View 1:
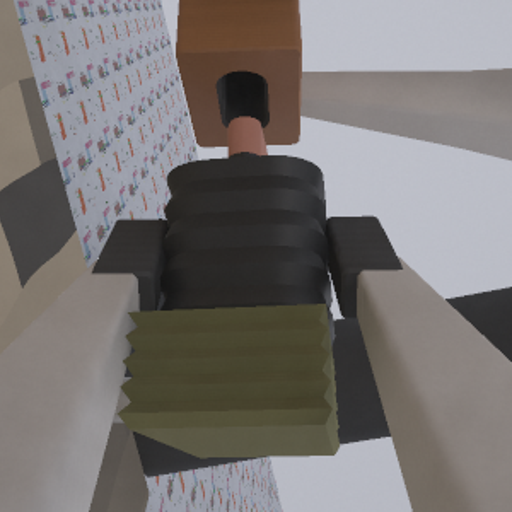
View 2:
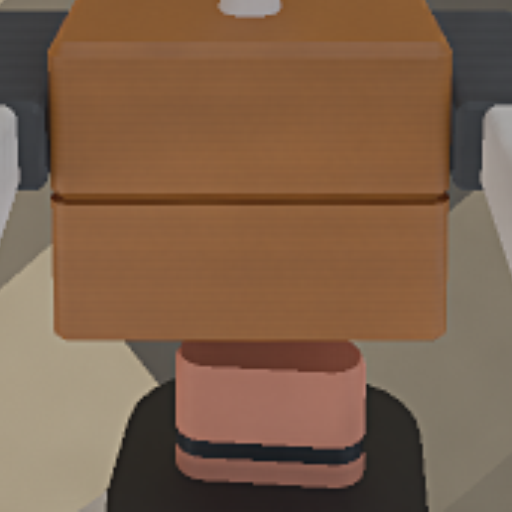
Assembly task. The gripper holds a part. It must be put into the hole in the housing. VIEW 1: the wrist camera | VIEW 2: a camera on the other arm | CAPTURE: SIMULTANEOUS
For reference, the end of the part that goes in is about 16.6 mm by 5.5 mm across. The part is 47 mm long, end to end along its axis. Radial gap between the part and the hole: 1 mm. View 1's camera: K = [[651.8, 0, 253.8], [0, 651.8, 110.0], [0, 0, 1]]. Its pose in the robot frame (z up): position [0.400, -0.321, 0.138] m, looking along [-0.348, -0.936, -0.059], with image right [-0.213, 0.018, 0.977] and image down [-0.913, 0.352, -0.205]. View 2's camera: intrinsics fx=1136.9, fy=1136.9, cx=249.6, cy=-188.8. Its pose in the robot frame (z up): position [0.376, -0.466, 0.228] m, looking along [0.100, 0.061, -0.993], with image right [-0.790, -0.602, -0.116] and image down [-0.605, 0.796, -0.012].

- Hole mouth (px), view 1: [243, 104]
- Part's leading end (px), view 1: [249, 140]
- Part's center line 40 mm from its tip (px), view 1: [249, 390]
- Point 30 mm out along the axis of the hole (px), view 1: [244, 271]
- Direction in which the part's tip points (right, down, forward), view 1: [-0.01, -0.85, 0.53]
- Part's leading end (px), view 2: [269, 351]
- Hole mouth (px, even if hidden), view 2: [250, 276]
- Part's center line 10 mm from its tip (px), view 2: [269, 457]
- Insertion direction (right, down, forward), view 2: [0.00, -0.99, -0.12]
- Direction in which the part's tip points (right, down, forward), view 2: [0.00, -0.99, -0.13]
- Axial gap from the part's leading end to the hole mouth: 6.4 mm
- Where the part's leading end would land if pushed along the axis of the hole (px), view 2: [270, 281]
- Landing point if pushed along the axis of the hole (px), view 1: [249, 109]
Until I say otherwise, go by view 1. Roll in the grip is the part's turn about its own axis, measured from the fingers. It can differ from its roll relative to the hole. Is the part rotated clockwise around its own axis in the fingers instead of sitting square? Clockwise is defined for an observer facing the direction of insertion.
No
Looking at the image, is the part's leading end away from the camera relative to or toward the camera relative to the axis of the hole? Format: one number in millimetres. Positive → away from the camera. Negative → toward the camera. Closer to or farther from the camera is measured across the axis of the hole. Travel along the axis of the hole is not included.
1.7
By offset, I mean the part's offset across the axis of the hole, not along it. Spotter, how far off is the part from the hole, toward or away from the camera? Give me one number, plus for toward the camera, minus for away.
-1.7 mm
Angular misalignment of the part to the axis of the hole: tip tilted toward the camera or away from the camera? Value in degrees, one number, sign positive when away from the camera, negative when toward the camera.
0
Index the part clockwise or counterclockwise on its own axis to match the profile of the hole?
Clockwise
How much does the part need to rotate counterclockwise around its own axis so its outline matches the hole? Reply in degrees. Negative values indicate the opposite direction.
-5
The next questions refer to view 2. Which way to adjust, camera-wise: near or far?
Far.
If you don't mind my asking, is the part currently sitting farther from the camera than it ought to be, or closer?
closer
